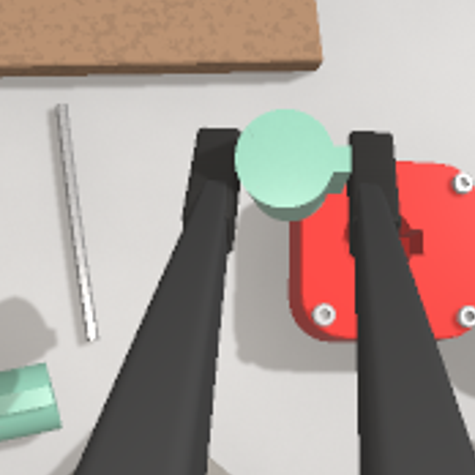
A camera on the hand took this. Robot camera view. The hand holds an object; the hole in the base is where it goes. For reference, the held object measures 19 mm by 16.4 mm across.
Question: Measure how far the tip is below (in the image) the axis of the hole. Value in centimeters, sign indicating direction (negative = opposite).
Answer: -0.39

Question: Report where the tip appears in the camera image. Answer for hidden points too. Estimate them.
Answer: (289, 182)

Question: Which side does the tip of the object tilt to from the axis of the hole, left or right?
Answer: right

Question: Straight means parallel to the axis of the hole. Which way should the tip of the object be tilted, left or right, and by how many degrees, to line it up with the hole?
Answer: Left, 13 degrees

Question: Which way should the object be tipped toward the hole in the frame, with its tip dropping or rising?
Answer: dropping

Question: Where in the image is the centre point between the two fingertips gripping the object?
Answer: (294, 148)

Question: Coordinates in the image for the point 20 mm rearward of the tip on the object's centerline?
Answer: (287, 170)

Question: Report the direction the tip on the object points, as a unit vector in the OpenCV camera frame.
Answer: [-0.01, 0.26, 0.97]

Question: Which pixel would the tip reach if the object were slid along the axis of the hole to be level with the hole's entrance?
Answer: (256, 219)

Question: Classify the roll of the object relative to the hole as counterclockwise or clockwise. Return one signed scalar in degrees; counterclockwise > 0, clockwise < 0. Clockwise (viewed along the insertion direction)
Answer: 0

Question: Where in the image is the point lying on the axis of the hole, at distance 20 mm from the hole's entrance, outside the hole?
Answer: (405, 224)

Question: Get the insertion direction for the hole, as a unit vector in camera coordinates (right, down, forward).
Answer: [-0.24, 0.39, 0.89]

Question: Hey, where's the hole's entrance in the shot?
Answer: (378, 241)

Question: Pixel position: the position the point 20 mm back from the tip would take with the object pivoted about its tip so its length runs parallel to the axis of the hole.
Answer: (312, 155)
